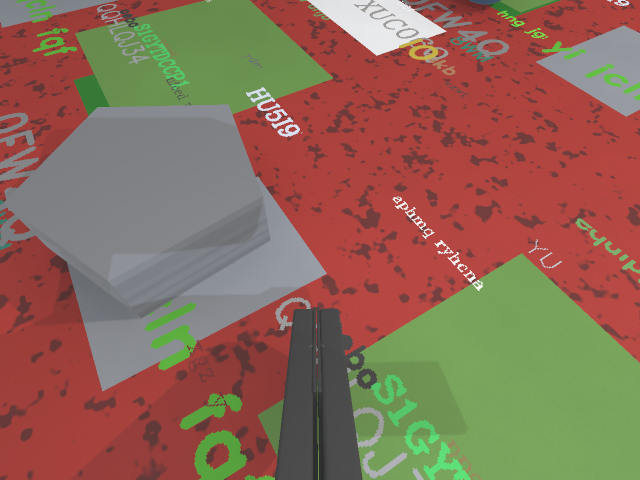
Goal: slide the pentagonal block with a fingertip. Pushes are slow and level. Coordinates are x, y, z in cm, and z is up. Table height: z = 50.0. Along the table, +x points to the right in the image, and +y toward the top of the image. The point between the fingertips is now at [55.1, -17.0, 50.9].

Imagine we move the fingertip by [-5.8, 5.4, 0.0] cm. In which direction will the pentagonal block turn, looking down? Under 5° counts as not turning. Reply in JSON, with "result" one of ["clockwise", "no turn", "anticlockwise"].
{"result": "no turn"}
